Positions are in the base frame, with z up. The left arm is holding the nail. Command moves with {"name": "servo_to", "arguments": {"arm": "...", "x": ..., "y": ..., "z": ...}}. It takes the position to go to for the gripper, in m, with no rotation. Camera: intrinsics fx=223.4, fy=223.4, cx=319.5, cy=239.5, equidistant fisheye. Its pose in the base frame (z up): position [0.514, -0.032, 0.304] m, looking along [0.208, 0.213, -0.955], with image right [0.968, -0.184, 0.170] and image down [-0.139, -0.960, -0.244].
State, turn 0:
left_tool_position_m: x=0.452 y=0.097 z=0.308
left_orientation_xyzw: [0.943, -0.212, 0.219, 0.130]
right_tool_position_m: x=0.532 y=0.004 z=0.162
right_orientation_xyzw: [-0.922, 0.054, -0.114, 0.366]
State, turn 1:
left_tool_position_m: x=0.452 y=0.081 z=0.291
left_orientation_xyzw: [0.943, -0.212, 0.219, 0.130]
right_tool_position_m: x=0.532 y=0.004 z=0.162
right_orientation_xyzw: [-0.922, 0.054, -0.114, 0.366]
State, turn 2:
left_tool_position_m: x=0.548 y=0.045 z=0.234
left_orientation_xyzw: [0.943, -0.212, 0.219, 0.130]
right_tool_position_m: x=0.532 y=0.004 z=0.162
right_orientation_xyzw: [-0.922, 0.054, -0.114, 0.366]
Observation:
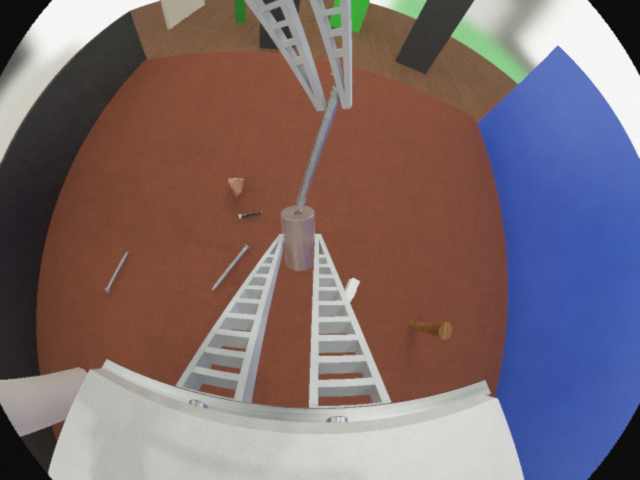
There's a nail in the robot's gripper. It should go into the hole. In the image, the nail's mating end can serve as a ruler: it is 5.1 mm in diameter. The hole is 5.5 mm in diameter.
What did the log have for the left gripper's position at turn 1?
x=0.452 y=0.081 z=0.291
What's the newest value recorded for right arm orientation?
[-0.922, 0.054, -0.114, 0.366]
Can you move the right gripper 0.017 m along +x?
{"name": "servo_to", "arguments": {"arm": "right", "x": 0.549, "y": 0.004, "z": 0.162}}
